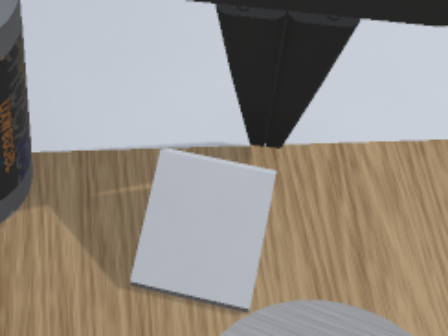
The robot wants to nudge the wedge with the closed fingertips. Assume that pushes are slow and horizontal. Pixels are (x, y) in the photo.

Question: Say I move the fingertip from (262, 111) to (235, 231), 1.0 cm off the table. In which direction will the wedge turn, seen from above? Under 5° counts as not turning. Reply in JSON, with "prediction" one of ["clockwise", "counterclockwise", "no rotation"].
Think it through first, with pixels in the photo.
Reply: In the photo, it goes mostly down.
The center of mass is at (206, 220).
The push's line passes right of the center of mass.
Pushing down, right of the center of mass, turns it clockwise.
Answer: {"prediction": "clockwise"}
